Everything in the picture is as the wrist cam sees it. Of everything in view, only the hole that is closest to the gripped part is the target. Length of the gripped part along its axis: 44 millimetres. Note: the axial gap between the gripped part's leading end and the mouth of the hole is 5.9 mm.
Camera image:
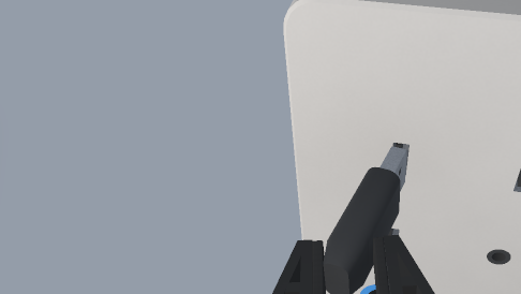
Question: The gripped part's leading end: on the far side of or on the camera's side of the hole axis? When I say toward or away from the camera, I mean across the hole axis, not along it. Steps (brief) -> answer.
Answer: Leading end at (398, 164), hole at (399, 159)
Gap along the axis ≈ 5.9 mm
Pushed straight in, it lands at (401, 150)
Its miss has a component of 9.4 px towards the camera
Scale that way ≈ 2.67 px/mm
Offset = 9.4 / 2.67 = 3.5 mm
So: camera's side
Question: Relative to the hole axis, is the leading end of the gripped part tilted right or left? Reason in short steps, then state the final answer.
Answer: Leading end at (398, 164)
30 mm back along its center line: (358, 239)
If it were straight, that would be at (381, 244)
The difference has a component of 23.5 px left
At about 4.05 px/mm, that's 23.5 / 4.05 = 5.8 mm
Its rear end leans asin(5.8 / 30) = 11° that way, so its leading end points right
So: right
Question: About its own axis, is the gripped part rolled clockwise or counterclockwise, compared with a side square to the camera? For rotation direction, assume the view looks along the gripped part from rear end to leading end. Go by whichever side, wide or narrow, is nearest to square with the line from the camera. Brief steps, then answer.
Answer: Across its leading end, its midline runs from (391, 162) to (406, 166)
Square to the camera, that would run from (391, 160) to (405, 168)
So it's rolled about 19° counterclockwise
So: counterclockwise
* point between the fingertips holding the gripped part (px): (348, 250)
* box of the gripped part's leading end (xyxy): [390, 145, 407, 182]
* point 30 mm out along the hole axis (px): (383, 236)
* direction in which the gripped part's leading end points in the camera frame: [0.40, -0.71, 0.58]
